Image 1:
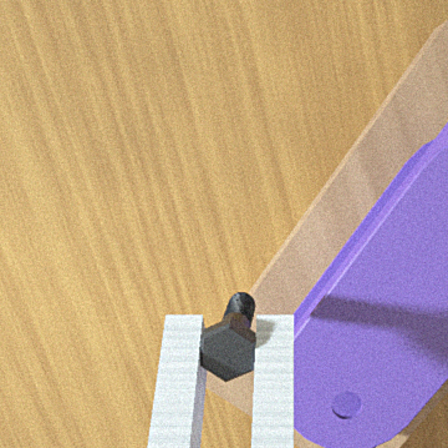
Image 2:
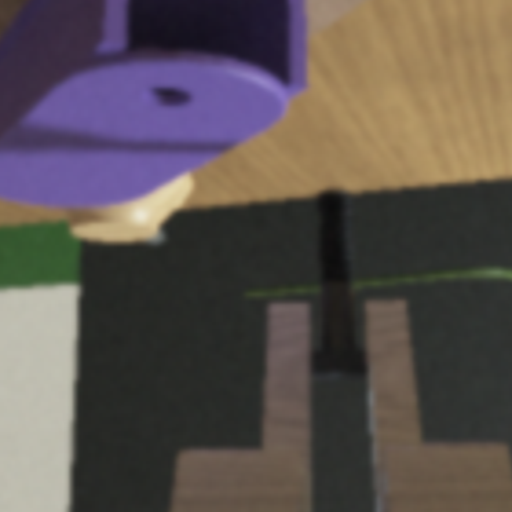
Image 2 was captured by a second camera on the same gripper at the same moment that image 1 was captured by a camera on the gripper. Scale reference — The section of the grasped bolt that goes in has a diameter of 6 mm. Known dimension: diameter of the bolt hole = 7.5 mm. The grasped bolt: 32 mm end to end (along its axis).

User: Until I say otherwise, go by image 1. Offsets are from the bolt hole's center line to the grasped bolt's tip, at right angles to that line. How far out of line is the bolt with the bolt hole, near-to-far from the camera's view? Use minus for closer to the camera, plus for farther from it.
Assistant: -27.9 mm
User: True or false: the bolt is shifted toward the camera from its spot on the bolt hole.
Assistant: True
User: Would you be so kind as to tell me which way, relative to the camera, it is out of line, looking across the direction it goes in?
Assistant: Toward the camera
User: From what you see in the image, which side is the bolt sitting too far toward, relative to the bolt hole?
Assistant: The left
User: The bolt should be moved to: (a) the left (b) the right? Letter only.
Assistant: b
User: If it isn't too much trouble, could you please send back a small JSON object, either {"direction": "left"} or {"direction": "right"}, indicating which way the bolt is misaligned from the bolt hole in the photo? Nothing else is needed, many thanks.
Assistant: {"direction": "left"}
